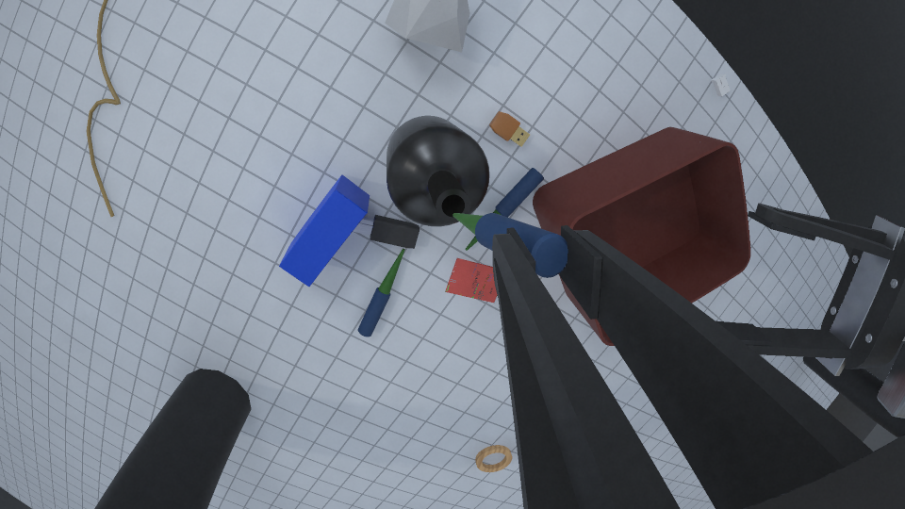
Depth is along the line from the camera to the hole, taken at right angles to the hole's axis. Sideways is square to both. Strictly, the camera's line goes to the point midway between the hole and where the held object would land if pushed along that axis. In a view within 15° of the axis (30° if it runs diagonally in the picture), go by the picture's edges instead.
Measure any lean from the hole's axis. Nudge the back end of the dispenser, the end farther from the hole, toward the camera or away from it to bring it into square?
Away from it
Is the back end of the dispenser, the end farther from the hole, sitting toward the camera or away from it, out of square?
Toward the camera
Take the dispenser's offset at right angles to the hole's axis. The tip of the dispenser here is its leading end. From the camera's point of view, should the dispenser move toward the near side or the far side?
Toward the near side.
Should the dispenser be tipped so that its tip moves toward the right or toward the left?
Its tip should move toward the right.
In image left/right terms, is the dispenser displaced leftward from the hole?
Yes
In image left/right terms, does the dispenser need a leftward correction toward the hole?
No
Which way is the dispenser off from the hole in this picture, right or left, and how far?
Left, 1.2 mm
